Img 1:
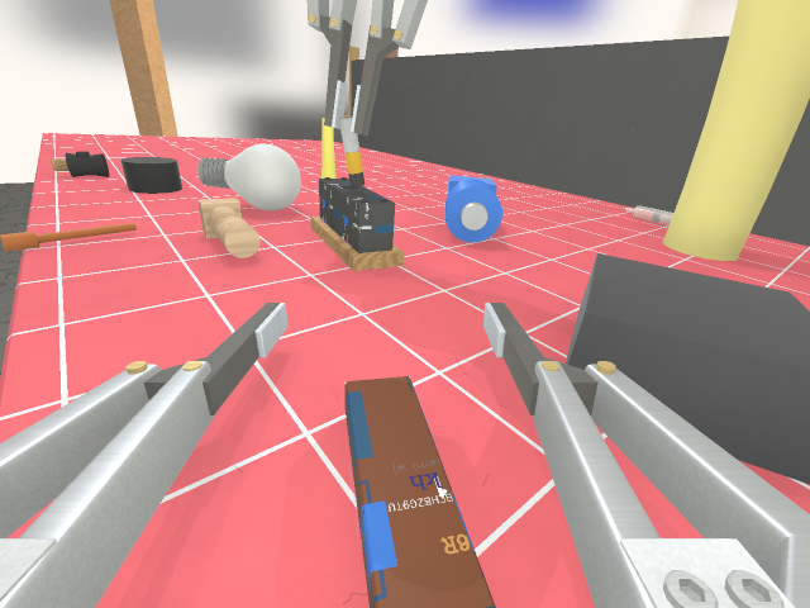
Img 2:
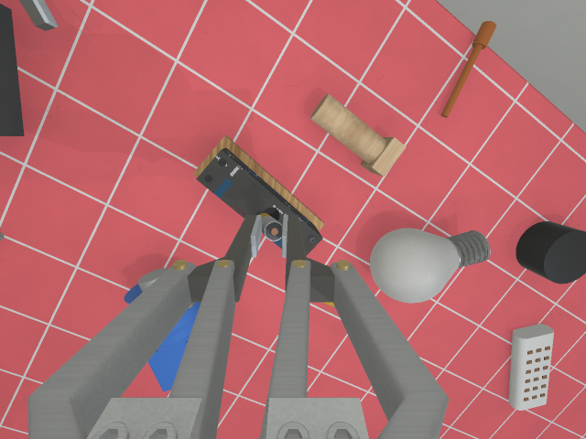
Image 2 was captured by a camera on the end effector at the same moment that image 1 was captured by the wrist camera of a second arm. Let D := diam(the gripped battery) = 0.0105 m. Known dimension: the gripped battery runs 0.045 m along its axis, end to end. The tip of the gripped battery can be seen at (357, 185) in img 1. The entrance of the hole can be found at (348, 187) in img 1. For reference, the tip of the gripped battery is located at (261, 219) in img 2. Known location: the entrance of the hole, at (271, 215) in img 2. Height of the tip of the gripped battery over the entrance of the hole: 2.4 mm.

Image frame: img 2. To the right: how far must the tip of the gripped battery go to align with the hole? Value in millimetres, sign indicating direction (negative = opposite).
6.6
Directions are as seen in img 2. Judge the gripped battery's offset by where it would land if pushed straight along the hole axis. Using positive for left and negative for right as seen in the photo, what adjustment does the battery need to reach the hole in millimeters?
-6.6 mm
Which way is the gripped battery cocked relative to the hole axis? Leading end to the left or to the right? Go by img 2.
Left
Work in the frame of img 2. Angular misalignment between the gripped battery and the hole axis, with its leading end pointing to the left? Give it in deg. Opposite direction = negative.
8
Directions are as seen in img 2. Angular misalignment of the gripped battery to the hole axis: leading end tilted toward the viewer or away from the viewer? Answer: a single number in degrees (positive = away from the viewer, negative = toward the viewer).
7
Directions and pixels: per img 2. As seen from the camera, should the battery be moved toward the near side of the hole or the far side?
near
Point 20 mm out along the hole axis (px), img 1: (348, 158)
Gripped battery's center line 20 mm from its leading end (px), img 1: (353, 155)
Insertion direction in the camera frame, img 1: [-0.08, 0.88, 0.46]
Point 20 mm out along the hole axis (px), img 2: (272, 224)
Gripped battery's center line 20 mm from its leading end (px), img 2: (266, 224)
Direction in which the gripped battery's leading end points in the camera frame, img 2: [-0.25, -0.14, 0.96]
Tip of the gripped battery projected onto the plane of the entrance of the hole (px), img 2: (261, 218)
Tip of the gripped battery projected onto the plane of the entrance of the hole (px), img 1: (357, 188)
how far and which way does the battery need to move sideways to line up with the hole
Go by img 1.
6.5 mm left
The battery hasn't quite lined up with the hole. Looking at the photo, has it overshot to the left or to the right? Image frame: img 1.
It has overshot to the right.
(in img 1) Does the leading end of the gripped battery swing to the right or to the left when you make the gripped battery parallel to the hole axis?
Left
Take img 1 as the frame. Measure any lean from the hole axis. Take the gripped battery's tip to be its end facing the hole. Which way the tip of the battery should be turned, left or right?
It should be turned to the left.
